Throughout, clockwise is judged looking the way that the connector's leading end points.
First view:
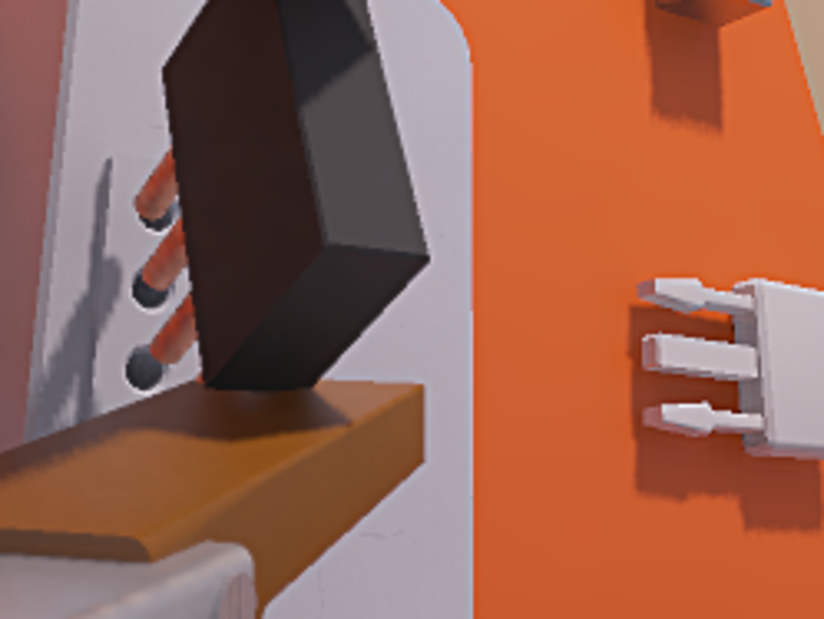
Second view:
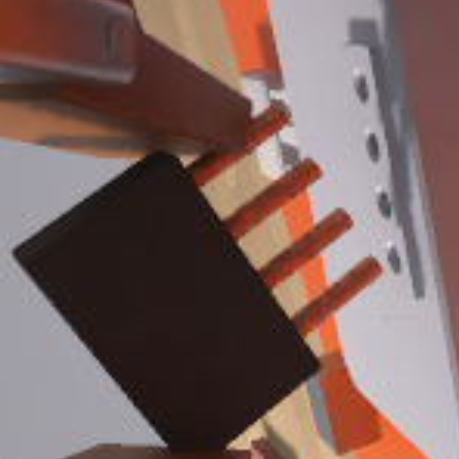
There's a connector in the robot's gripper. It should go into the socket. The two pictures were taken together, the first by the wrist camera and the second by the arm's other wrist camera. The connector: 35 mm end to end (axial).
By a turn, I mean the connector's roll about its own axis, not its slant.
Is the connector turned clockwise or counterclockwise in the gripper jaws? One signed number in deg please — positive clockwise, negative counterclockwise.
12
